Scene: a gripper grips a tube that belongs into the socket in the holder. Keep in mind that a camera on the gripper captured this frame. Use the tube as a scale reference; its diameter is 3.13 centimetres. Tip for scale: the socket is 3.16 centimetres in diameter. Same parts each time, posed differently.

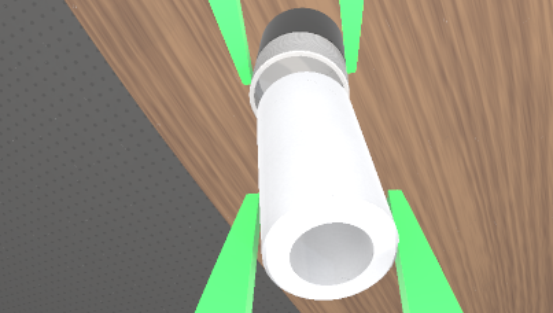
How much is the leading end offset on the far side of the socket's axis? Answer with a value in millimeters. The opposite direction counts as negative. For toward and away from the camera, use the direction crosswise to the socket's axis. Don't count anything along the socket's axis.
0

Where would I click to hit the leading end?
(304, 115)

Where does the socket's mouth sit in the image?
(299, 97)

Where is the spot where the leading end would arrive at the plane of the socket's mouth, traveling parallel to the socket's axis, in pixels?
(305, 97)

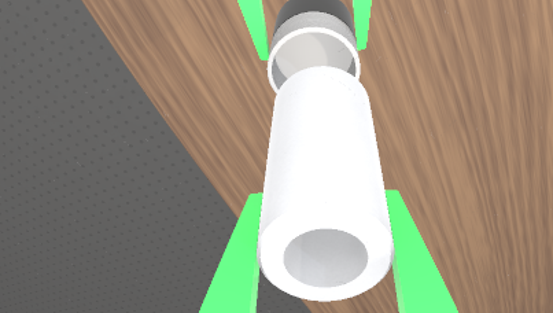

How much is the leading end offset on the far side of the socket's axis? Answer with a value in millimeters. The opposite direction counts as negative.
0

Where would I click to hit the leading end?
(322, 109)

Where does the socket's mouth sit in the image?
(313, 71)

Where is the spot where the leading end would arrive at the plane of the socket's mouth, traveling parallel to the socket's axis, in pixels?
(321, 70)

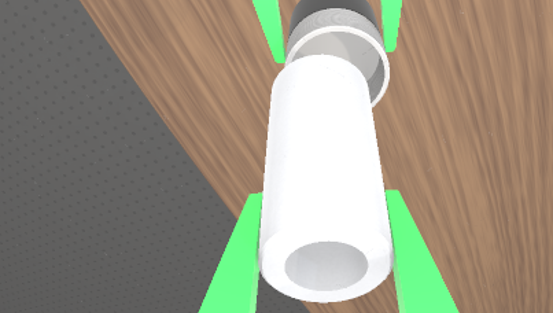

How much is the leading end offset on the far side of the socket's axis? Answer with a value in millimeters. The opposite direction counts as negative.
4

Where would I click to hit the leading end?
(320, 96)

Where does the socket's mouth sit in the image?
(337, 75)

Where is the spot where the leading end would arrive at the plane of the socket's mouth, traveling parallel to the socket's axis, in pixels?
(320, 86)

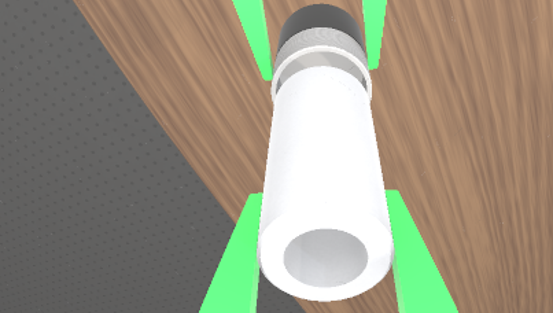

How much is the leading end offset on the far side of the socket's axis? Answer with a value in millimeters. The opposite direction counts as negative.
0

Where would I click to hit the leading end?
(322, 109)

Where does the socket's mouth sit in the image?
(321, 92)

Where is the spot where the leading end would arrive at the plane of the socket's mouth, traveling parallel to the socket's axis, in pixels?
(321, 92)

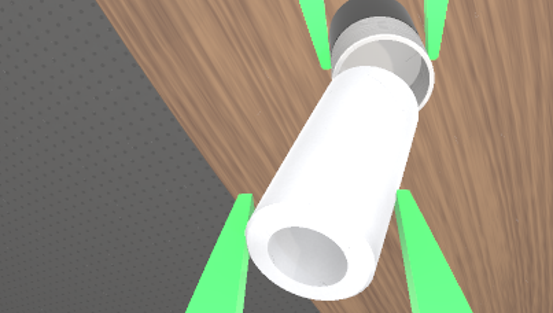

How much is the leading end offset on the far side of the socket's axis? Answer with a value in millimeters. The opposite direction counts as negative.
3

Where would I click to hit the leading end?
(370, 109)

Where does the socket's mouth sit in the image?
(383, 82)

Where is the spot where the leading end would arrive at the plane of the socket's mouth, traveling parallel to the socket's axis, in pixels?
(367, 93)

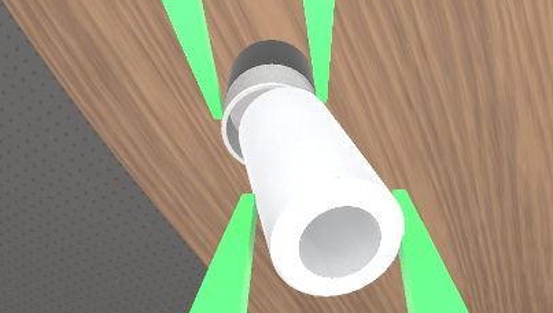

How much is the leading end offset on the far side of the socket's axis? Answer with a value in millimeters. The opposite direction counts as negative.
-3

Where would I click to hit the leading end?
(285, 132)

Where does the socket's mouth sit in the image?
(271, 129)

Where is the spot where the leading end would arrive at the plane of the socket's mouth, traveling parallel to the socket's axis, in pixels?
(284, 121)

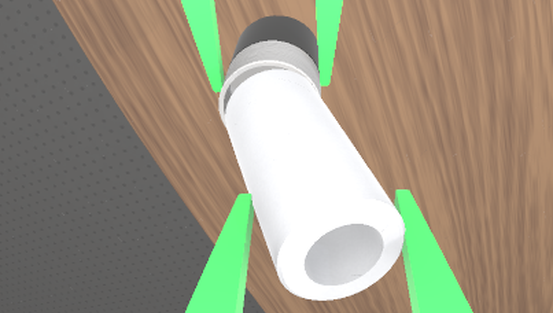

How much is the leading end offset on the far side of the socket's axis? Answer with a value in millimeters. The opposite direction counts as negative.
-2

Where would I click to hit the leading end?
(272, 113)

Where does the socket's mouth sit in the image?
(269, 108)

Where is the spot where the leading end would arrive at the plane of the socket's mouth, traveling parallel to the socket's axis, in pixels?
(274, 102)

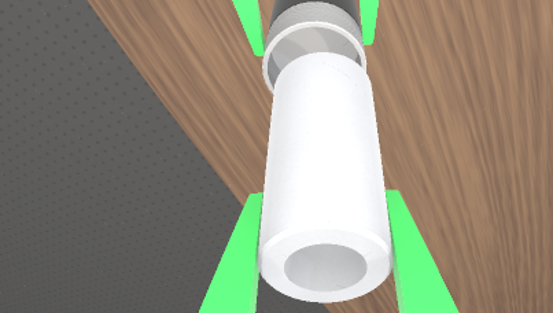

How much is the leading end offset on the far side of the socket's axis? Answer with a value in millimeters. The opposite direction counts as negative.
3

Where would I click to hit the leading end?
(322, 93)

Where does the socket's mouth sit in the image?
(314, 69)

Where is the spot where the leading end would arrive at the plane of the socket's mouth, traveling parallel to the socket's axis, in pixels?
(322, 76)
